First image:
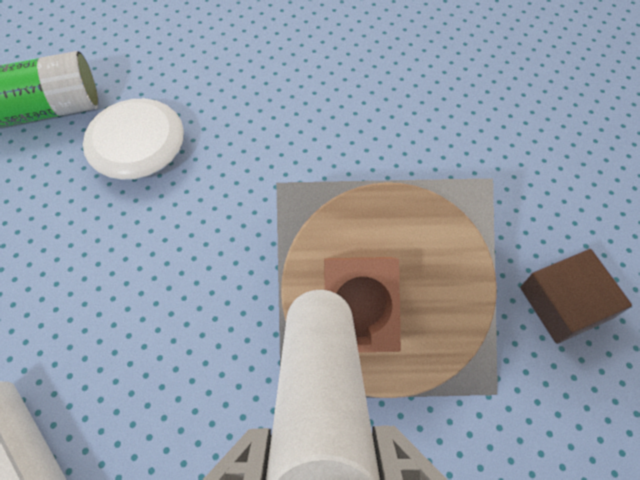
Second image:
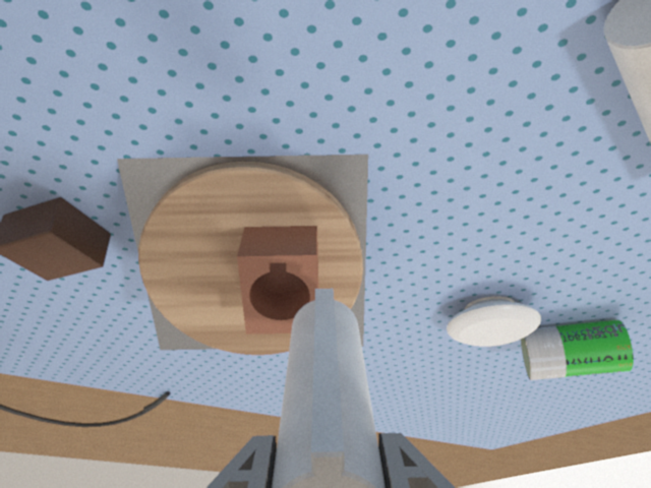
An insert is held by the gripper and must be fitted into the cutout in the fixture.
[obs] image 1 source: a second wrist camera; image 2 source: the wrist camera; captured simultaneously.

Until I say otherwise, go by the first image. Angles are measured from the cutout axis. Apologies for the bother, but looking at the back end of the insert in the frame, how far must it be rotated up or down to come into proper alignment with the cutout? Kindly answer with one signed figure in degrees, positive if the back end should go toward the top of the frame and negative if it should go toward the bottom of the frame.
+15°

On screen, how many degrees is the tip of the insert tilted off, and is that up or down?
15°, up

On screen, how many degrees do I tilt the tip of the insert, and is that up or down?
15°, down

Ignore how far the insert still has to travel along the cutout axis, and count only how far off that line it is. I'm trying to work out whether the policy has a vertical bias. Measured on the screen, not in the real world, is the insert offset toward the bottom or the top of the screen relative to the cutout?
Bottom

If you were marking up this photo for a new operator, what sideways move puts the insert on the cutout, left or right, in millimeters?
Right, 17.5 mm
